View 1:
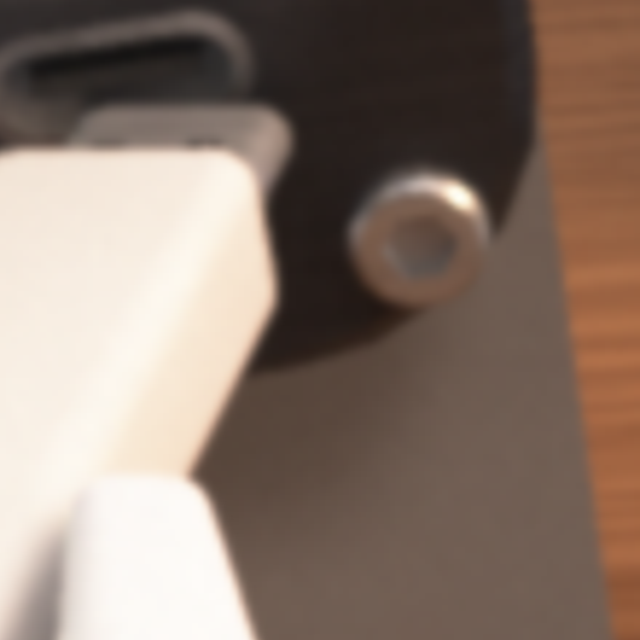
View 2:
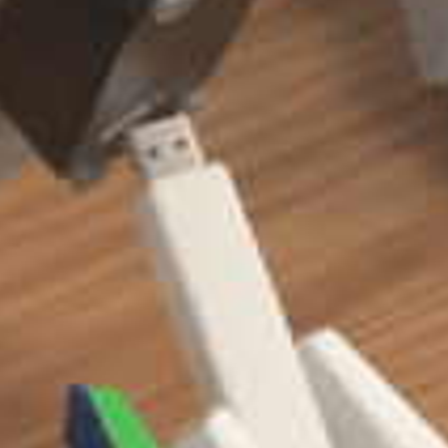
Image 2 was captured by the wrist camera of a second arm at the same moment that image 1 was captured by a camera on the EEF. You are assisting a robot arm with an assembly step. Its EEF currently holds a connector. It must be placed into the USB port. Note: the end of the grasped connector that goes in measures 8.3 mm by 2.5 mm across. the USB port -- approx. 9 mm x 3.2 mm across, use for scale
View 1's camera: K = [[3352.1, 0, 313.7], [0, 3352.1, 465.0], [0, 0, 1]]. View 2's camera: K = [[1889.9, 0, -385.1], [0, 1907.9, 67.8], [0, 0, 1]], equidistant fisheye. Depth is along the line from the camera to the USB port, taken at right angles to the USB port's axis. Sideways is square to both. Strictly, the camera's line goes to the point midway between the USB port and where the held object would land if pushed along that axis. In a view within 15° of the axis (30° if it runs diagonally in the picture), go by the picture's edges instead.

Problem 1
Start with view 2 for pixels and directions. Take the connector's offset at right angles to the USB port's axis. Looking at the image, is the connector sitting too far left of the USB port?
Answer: No
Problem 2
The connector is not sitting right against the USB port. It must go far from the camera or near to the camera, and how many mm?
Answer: Near to the camera, by 2.7 mm.
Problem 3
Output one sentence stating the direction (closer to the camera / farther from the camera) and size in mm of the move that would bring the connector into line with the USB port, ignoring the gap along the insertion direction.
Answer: Move it 2.7 mm closer to the camera.
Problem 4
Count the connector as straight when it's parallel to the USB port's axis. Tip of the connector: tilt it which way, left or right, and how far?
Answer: 18.2° to the left
